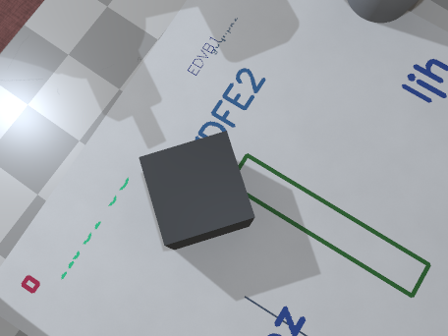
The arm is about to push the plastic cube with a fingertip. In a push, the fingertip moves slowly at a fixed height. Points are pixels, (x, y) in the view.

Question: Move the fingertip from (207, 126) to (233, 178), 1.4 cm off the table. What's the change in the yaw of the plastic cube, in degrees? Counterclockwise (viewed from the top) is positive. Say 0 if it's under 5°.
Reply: -42
